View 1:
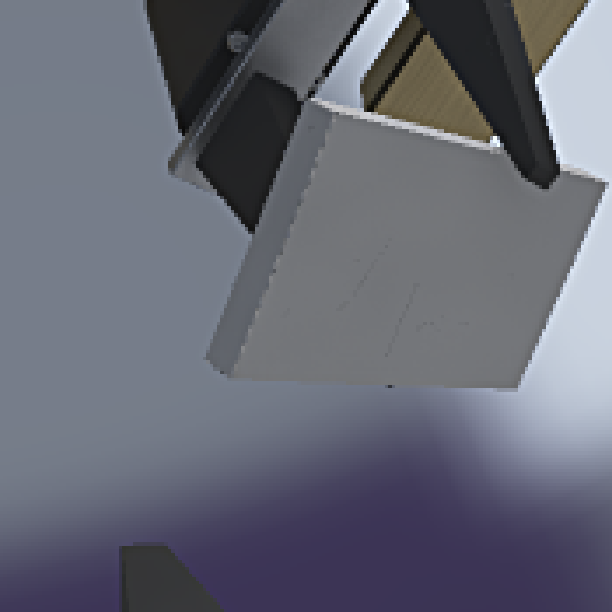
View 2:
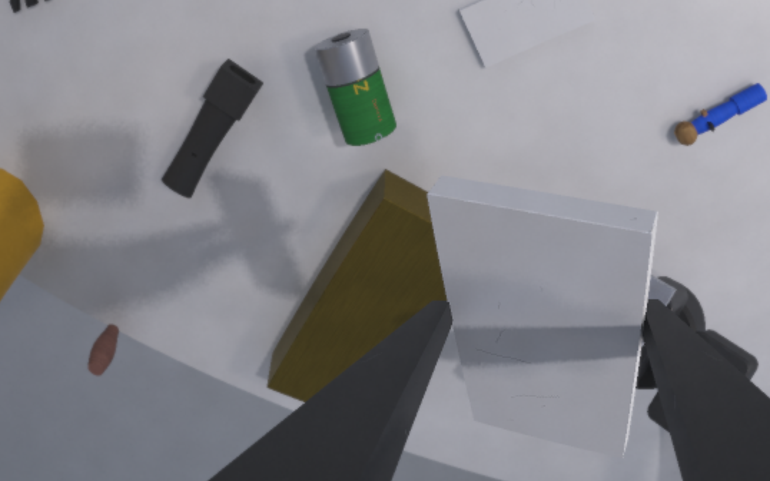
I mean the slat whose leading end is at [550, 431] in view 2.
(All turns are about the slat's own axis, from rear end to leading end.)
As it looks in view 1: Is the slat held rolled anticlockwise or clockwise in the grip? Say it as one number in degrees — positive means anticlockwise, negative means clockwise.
17
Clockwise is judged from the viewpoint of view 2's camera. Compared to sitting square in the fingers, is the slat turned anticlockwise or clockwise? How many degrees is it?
clockwise, 17°
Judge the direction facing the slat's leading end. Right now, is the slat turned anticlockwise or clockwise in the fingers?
anticlockwise
